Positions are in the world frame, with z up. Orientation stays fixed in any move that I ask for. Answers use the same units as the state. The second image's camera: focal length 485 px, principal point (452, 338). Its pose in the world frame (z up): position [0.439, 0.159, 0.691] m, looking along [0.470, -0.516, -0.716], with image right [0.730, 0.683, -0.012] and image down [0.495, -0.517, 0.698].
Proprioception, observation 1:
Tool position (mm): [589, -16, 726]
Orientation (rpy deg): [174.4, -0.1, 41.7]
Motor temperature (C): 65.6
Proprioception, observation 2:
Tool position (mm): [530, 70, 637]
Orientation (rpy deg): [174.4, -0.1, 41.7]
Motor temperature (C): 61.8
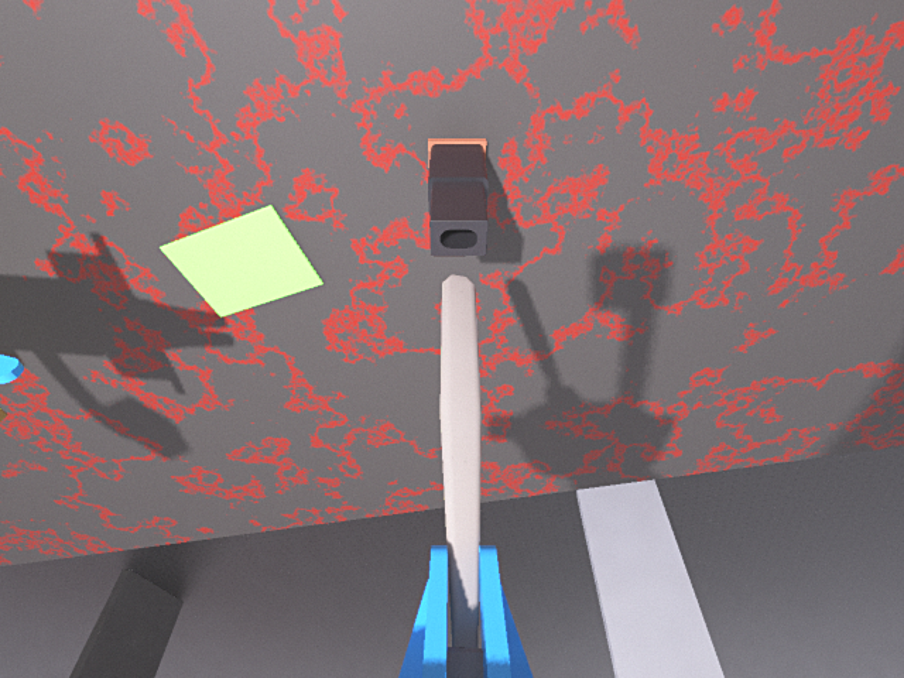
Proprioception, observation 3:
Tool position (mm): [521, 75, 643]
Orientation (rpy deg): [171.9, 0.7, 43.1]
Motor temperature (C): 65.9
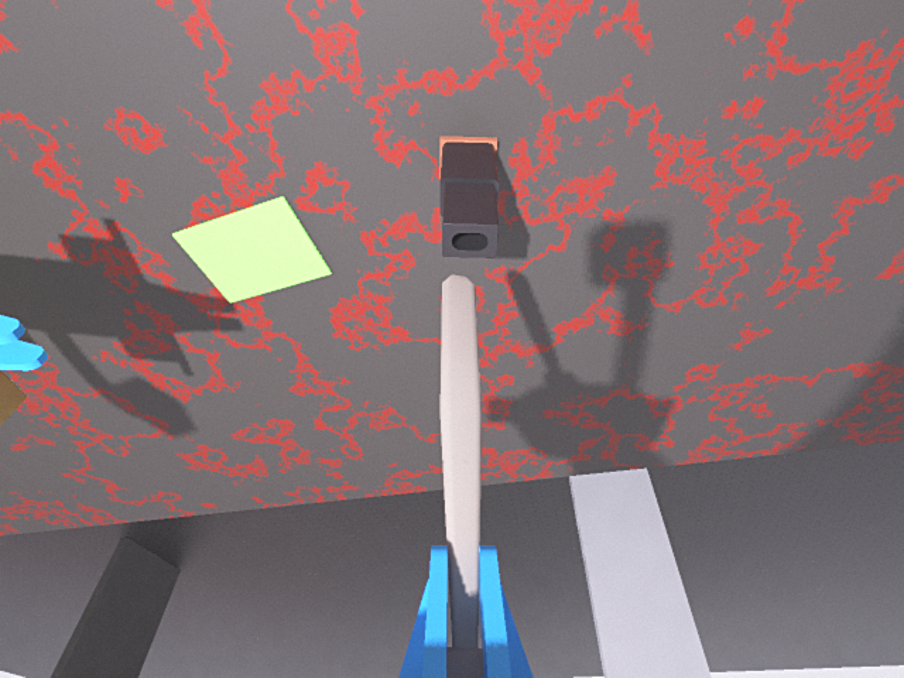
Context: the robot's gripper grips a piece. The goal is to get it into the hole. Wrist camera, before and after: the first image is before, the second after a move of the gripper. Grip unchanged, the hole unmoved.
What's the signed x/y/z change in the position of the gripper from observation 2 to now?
[-9, 5, 6]

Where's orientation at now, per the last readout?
[171.9, 0.7, 43.1]
